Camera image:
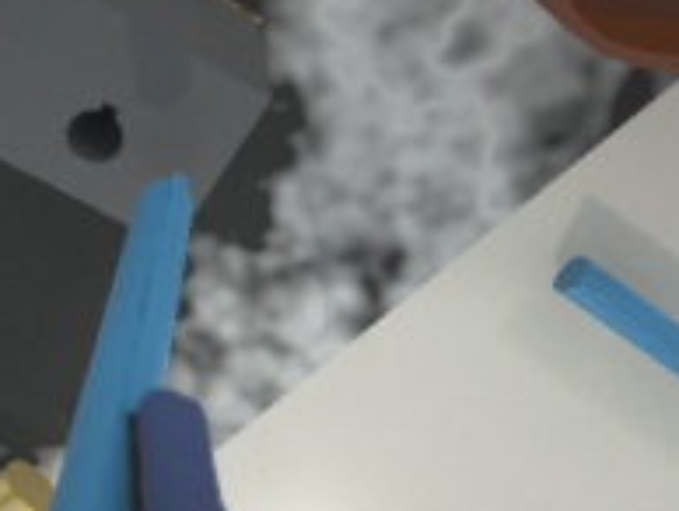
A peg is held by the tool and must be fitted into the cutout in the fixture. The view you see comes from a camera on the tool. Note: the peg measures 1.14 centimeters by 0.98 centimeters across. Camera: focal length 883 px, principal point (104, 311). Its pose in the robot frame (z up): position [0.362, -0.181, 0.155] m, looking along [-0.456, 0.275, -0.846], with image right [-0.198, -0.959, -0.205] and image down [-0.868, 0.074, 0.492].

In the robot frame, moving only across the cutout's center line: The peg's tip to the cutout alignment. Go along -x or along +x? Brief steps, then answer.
Move right ≈ -14.5 mm, along [-0.33, -0.93, -0.12]
Move to the far side ≈ -5.2 mm, along [-0.94, 0.34, -0.05]
x: -14.5 × -0.33 + -5.2 × -0.94 = 9.7 mm
Answer: +x
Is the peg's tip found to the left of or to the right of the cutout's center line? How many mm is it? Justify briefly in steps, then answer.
Tip at (165, 205), cutout at (94, 137)
Gap along the axis ≈ 12.1 mm
Pushed straight in, it lands at (167, 175)
Its miss has a component of 78.2 px right
Scale that way ≈ 5.39 px/mm
Offset = 78.2 / 5.39 = 14.5 mm
Answer: Right, 14.5 mm
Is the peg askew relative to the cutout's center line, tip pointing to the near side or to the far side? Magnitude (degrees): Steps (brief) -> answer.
Tip at (165, 205)
50 mm back along its center line: (128, 371)
If it were straight, that would be at (151, 381)
The difference has a component of 5.5 px to the near side
At about 6.16 px/mm, that's 5.5 / 6.16 = 0.9 mm
Its tail end leans asin(0.9 / 50) = 1° that way, so its tip points to the far side
Answer: Far side, 1 degree
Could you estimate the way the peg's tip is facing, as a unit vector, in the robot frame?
[0.05, 0.05, -1.00]
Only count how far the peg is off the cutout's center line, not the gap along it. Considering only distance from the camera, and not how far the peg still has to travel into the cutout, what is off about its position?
It is too far from the camera
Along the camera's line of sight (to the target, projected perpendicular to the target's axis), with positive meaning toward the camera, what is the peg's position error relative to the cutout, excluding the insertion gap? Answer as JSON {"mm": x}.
{"mm": -5.2}
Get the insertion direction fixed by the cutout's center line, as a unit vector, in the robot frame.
[0.08, 0.10, -0.99]
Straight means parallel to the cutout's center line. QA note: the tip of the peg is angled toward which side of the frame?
Right
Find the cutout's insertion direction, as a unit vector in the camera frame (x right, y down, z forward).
[0.09, -0.55, 0.83]
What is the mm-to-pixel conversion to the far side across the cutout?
5.1
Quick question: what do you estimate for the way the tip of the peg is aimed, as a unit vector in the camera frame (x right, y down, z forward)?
[0.15, -0.53, 0.84]
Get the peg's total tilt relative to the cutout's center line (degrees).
4 degrees
